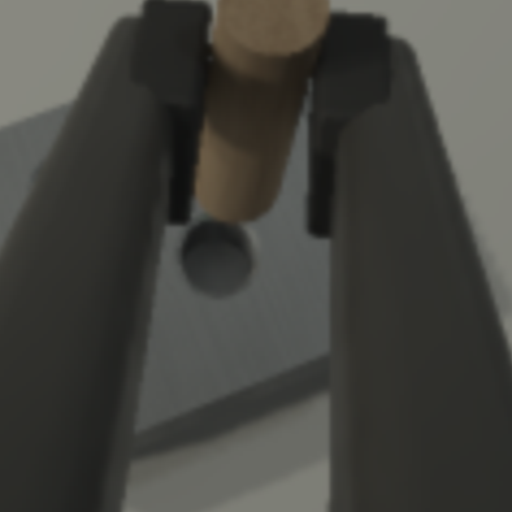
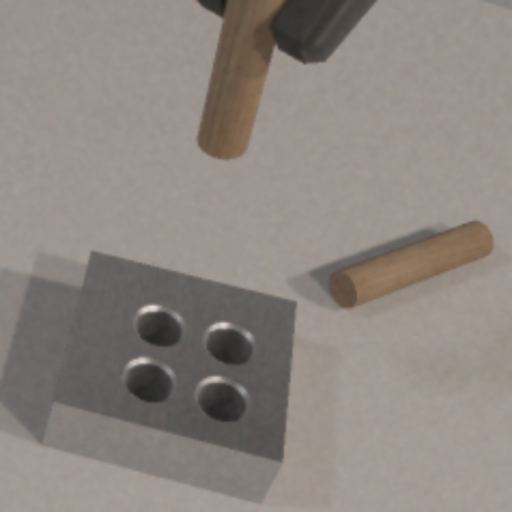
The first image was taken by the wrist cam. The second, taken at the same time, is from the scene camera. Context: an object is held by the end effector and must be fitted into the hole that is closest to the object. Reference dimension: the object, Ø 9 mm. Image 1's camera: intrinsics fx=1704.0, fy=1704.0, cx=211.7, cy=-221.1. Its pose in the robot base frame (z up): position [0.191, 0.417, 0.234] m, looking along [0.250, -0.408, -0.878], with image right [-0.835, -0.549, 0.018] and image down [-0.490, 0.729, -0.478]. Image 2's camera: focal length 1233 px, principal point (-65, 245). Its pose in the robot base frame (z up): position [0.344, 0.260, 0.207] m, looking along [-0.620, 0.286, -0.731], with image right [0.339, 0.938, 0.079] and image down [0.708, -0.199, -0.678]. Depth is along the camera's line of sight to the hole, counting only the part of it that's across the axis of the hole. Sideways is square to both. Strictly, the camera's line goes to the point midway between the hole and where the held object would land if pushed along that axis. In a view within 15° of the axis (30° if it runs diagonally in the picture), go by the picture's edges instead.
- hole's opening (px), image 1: (217, 254)
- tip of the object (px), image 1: (236, 180)
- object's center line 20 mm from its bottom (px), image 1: (252, 104)
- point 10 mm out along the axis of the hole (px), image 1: (219, 235)
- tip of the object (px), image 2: (222, 141)
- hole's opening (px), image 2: (159, 326)
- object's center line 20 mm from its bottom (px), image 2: (243, 55)
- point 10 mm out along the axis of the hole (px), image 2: (170, 294)
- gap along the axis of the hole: 47.9 mm
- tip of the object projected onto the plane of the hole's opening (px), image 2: (164, 313)
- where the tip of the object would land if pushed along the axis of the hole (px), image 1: (225, 283)
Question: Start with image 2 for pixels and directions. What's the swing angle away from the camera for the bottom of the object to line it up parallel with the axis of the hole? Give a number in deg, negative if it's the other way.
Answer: -3
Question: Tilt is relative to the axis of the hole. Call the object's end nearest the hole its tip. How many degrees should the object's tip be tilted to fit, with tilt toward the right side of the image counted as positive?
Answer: -4°
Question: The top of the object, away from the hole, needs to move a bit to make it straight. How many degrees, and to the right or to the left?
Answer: 4° to the right
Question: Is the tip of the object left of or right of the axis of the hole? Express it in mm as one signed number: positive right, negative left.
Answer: 0.1
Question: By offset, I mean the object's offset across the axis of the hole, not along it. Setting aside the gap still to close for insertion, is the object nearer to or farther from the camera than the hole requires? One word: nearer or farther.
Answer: farther
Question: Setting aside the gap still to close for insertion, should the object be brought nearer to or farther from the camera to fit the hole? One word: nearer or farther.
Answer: nearer
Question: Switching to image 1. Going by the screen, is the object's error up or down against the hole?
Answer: The error is down on the screen.
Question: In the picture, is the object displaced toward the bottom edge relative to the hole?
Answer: Yes
